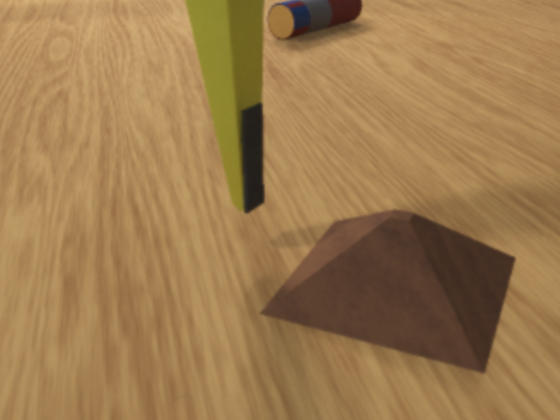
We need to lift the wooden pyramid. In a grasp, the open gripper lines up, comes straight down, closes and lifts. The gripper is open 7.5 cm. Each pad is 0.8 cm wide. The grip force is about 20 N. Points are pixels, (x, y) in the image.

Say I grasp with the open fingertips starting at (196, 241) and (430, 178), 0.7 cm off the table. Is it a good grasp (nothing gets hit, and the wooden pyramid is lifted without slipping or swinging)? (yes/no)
no
